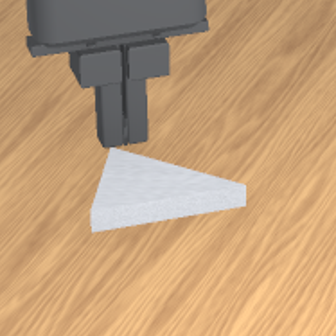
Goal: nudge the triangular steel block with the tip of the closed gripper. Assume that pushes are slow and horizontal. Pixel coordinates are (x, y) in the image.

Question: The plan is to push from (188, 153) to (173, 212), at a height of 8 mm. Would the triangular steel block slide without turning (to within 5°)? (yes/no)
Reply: no
